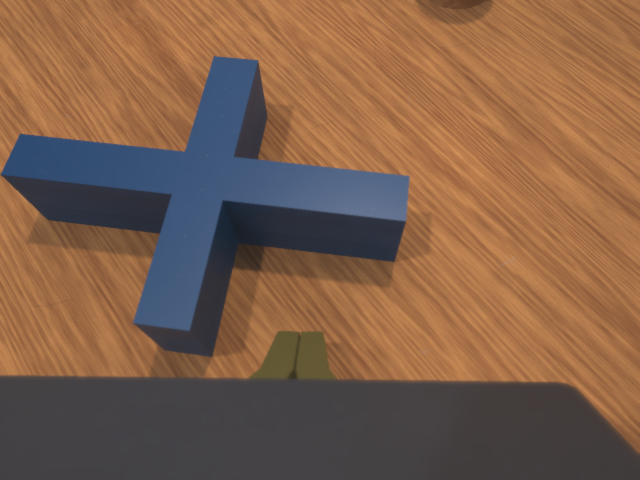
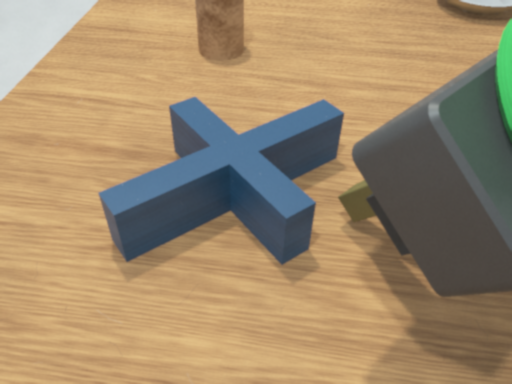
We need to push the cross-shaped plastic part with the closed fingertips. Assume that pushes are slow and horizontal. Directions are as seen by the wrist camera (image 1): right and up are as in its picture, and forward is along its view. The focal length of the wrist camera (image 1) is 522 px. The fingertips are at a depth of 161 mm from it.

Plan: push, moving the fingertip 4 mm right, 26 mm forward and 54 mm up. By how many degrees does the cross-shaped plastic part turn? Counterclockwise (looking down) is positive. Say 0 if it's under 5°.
22

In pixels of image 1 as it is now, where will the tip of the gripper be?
(313, 186)

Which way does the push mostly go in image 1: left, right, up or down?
up

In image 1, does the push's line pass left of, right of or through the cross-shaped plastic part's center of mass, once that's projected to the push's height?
Right of it

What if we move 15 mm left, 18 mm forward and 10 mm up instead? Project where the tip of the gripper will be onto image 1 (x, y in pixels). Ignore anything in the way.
(258, 314)

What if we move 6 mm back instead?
(299, 358)
